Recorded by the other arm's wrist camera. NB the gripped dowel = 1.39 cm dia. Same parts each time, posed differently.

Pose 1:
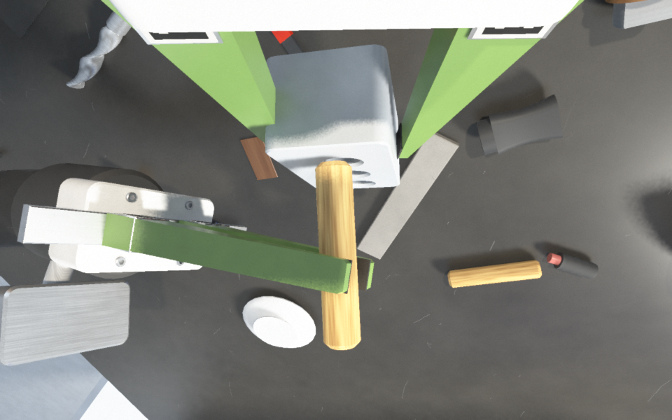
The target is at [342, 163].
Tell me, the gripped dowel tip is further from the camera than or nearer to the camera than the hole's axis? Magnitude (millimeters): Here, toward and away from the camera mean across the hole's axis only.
5.0 mm nearer
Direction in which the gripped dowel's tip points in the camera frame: [-0.05, -1.00, 0.03]
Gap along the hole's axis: 1.1 mm

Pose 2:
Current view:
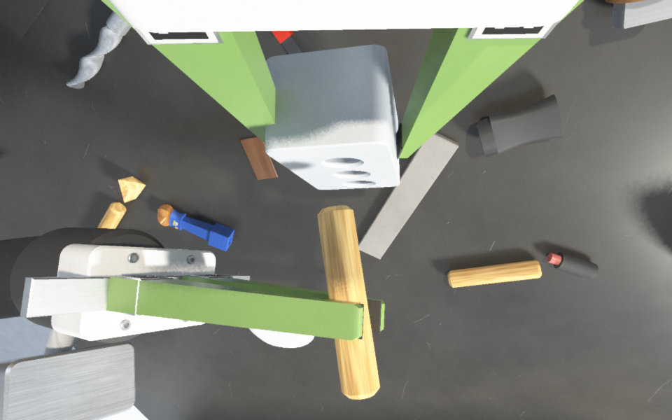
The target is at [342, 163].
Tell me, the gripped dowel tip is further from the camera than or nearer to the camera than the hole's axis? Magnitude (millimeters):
0.6 mm nearer
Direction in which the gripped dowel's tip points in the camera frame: [-0.14, -0.98, 0.14]
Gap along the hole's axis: 17.8 mm

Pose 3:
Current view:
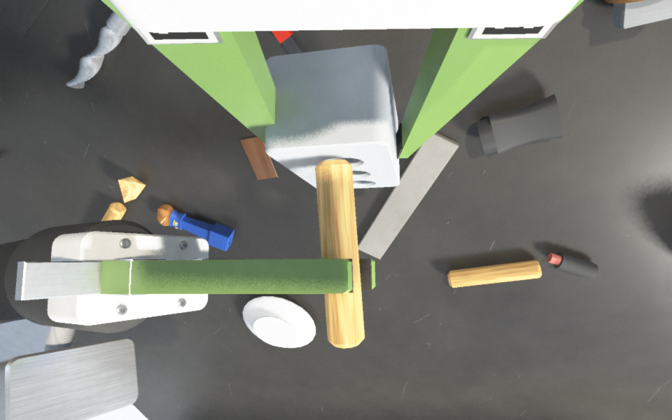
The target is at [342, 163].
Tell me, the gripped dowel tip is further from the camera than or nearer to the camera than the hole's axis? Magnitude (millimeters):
6.3 mm nearer
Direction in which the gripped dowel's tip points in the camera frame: [-0.07, -1.00, 0.00]
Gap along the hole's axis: 0.8 mm

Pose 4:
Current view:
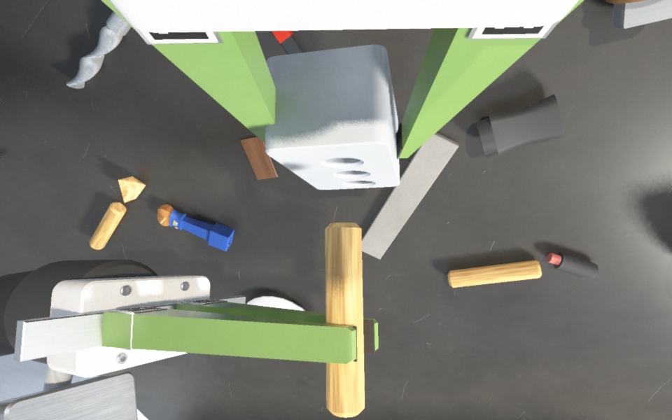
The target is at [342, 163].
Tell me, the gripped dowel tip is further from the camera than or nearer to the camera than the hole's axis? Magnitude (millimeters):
0.0 mm
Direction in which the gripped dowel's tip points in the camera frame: [-0.01, -0.99, 0.13]
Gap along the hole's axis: 23.8 mm

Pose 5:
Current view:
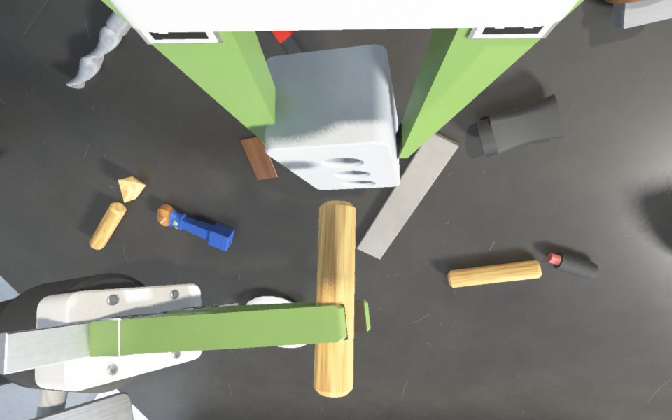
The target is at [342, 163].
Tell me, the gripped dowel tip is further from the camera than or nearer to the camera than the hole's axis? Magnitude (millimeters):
0.8 mm nearer
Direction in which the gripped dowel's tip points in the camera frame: [0.02, -0.98, 0.18]
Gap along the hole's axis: 15.9 mm

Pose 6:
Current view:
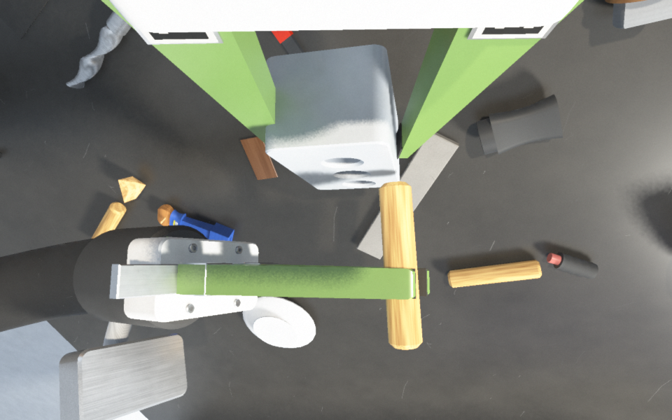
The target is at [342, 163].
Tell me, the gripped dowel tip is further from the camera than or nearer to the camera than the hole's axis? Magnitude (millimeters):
19.3 mm further
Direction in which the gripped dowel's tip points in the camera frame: [-0.05, -0.99, 0.11]
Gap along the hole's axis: 5.0 mm

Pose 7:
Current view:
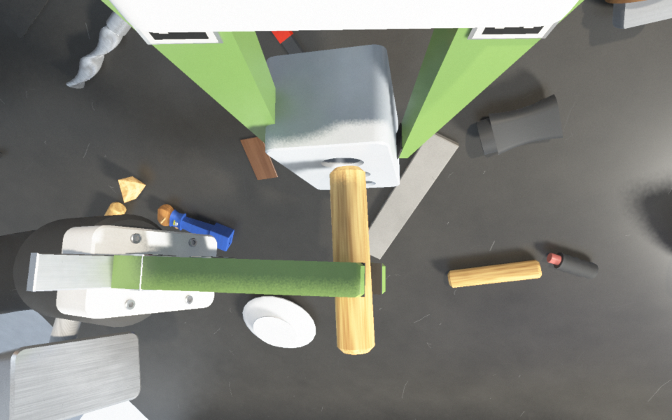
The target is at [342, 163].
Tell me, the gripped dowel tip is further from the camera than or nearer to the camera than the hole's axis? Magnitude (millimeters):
1.1 mm nearer
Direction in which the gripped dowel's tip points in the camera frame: [-0.05, -0.99, 0.11]
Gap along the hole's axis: 2.4 mm

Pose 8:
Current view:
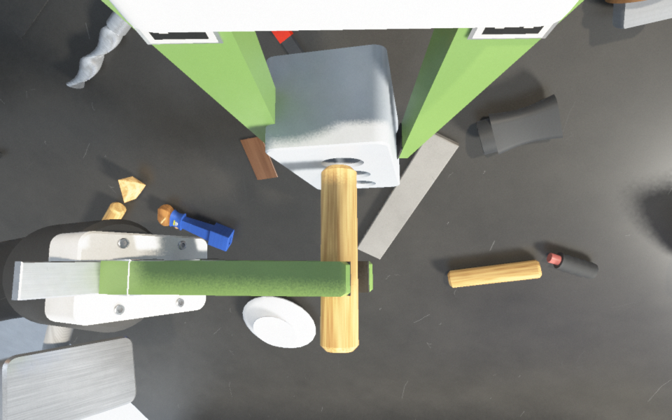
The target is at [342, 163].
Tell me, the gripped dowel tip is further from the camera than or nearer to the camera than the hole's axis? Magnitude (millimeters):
1.0 mm further
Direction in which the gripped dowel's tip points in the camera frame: [0.00, -0.98, 0.18]
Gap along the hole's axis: 1.7 mm
